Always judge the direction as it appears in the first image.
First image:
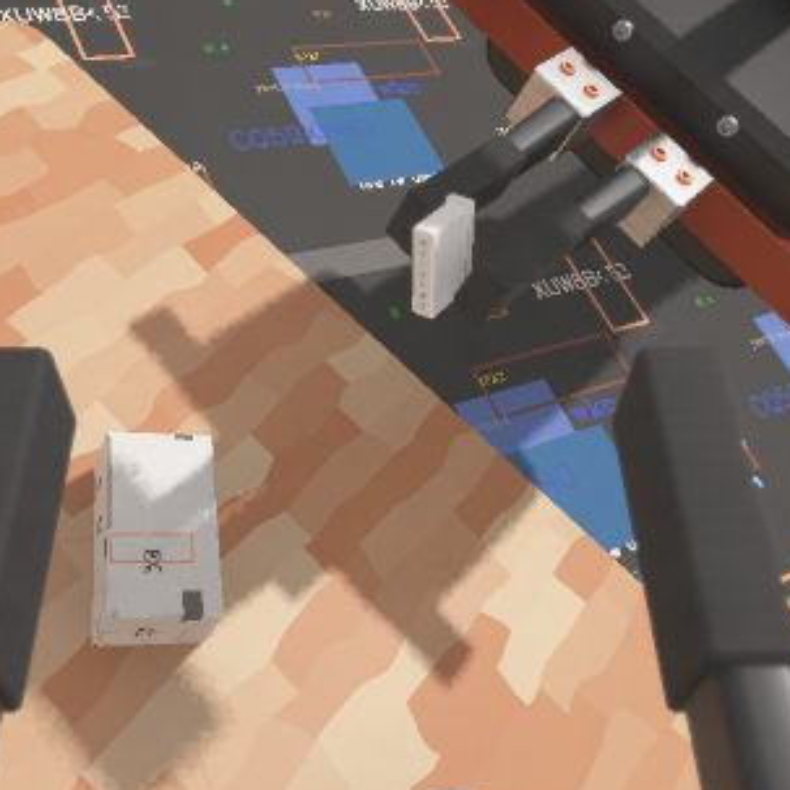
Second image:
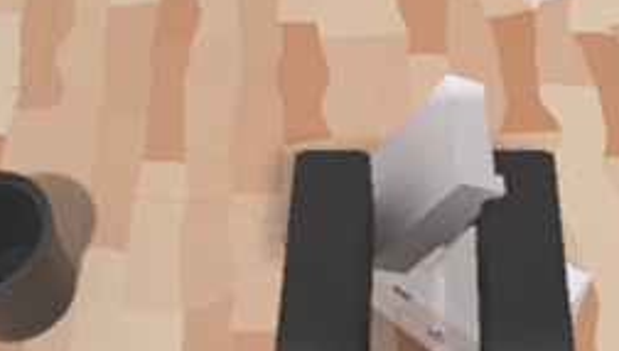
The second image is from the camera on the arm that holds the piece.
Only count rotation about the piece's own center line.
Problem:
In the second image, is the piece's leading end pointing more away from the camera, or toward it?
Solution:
Away
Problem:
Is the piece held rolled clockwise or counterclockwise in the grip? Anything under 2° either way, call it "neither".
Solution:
Counterclockwise
